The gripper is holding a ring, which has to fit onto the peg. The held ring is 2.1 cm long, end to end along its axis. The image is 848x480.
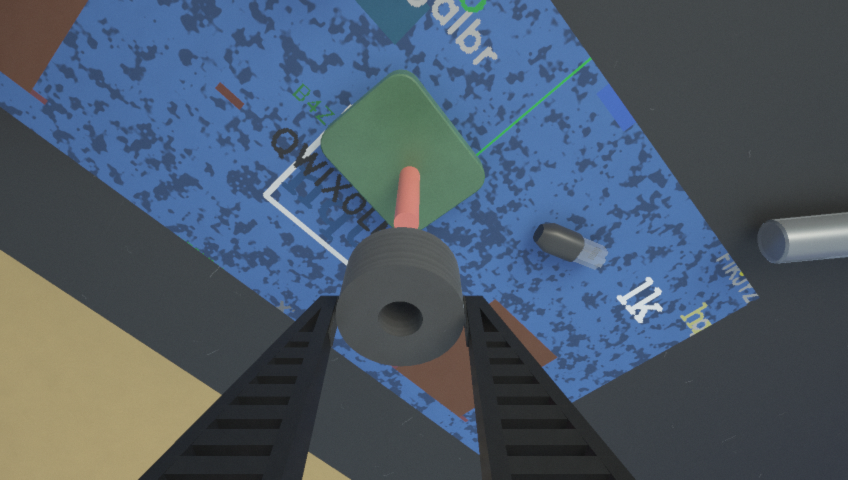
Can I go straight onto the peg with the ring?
Yes. It's lined up and straight, so push it straight on.

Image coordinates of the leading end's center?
(402, 276)

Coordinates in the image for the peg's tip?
(406, 223)

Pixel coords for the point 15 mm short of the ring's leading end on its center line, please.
(401, 306)

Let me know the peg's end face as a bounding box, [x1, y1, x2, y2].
[393, 212, 418, 234]

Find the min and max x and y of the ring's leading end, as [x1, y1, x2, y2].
[346, 226, 459, 320]

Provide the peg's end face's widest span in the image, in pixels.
25

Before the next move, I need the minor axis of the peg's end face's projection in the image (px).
22

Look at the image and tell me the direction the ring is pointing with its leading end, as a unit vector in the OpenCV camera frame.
[-0.01, -0.50, 0.87]

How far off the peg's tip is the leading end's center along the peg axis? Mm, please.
33.0 mm

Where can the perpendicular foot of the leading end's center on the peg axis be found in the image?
(402, 273)

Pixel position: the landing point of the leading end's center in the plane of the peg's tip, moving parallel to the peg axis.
(406, 225)
